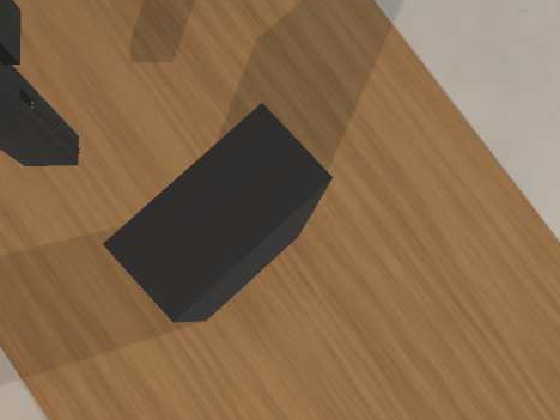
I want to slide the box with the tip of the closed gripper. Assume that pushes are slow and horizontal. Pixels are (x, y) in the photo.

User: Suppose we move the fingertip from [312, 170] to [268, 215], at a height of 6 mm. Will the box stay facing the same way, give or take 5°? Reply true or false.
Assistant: true
